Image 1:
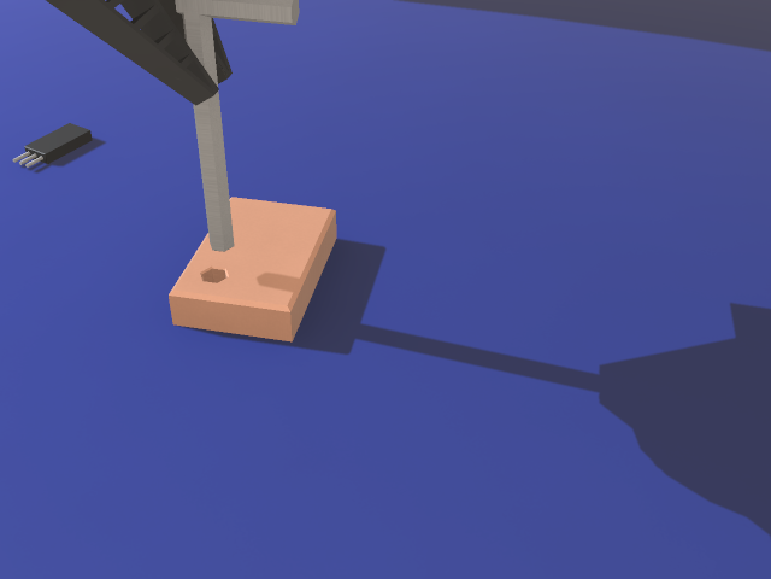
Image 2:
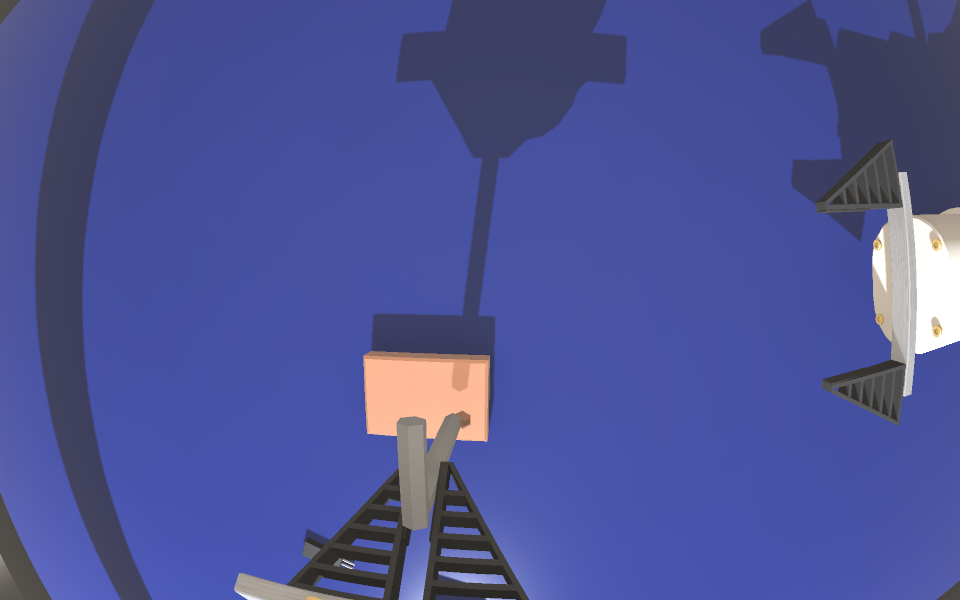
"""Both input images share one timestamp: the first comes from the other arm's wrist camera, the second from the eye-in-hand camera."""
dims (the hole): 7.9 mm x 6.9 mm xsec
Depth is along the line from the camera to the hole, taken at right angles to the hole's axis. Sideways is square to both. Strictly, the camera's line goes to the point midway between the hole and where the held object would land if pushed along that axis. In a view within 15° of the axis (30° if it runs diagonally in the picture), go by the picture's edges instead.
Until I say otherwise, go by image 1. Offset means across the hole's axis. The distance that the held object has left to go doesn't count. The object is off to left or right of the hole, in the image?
Right
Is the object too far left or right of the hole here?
right
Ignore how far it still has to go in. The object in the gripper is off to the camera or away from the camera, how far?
Away from the camera, 1.6 mm.
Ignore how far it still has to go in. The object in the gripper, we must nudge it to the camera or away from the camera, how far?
To the camera, 1.6 mm.
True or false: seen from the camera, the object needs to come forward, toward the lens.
True
